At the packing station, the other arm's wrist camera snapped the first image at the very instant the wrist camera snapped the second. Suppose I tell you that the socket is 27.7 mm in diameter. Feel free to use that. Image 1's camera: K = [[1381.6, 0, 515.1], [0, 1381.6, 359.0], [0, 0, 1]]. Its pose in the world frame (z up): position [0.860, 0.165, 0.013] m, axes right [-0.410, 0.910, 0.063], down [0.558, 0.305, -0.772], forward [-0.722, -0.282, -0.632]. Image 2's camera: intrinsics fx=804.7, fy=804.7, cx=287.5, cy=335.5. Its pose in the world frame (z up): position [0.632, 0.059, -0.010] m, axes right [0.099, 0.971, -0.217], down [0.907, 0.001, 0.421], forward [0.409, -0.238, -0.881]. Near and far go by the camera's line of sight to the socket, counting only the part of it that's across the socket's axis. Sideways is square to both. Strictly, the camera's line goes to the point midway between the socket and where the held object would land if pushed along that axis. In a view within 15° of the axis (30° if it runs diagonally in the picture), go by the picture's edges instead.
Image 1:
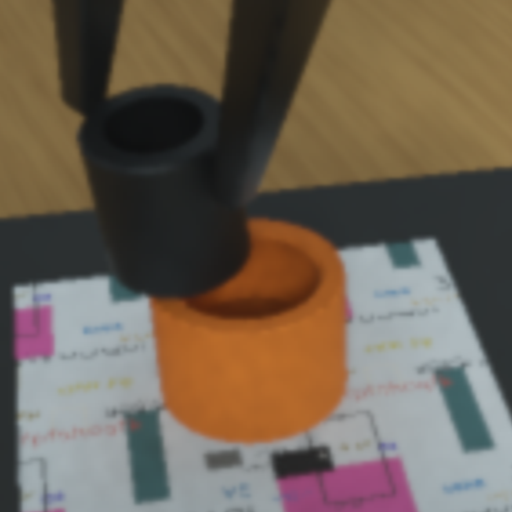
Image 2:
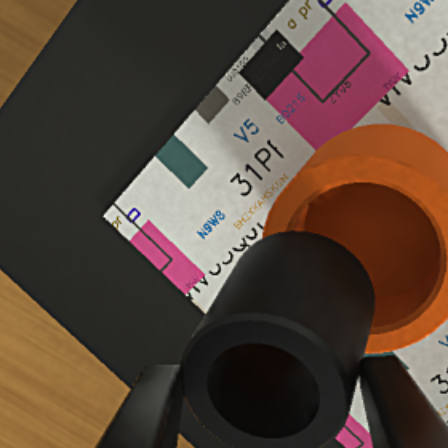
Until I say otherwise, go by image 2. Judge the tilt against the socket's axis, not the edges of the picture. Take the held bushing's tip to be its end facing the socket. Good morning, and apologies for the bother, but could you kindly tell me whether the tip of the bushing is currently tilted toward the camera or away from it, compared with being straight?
Toward
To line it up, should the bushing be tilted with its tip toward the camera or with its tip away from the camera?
Tilt it 6° with its tip away from the camera.
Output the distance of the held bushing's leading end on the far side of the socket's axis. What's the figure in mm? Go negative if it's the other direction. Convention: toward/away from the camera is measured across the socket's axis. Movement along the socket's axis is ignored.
10
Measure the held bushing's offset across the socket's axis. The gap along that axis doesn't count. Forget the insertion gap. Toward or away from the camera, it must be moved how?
Toward the camera
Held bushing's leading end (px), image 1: (181, 252)
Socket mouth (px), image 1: (247, 273)
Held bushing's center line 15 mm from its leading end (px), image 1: (167, 189)
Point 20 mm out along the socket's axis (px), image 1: (240, 184)
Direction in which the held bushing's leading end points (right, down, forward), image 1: [-0.01, 0.71, 0.70]
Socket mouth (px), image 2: (362, 259)
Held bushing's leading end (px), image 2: (301, 298)
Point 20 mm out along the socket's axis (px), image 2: (345, 302)
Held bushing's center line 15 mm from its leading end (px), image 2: (283, 342)
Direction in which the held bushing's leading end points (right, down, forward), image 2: [0.21, -0.52, 0.83]
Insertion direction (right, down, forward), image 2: [0.22, -0.42, 0.88]
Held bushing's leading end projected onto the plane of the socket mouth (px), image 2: (306, 289)
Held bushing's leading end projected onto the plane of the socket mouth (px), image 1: (183, 271)
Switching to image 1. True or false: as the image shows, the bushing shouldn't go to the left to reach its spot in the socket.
True
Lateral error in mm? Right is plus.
-12 mm
